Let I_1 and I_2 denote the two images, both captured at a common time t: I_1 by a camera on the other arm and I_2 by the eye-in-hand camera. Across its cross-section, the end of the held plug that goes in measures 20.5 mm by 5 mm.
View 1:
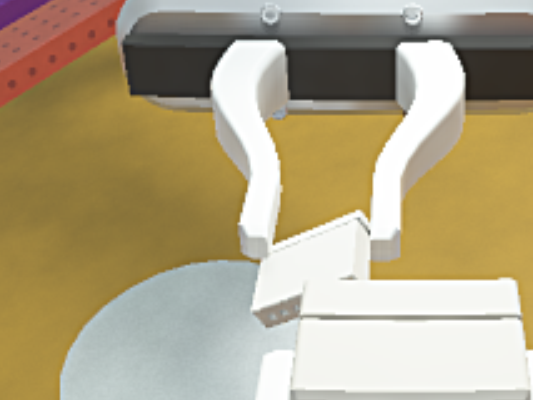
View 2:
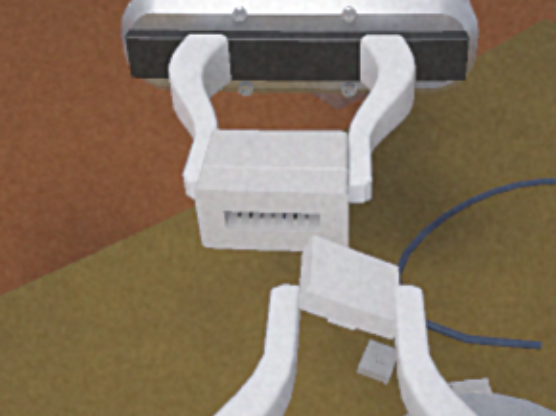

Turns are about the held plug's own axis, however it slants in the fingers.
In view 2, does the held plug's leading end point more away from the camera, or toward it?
Away
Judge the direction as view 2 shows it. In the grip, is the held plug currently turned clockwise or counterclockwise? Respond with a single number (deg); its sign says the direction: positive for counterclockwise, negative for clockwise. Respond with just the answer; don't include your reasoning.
-28.6
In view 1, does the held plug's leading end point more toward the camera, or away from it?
Toward
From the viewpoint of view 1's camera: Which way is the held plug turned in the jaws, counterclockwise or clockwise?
Counterclockwise
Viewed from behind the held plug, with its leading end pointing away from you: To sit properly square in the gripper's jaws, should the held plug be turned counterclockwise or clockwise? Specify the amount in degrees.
Counterclockwise, 28.6°
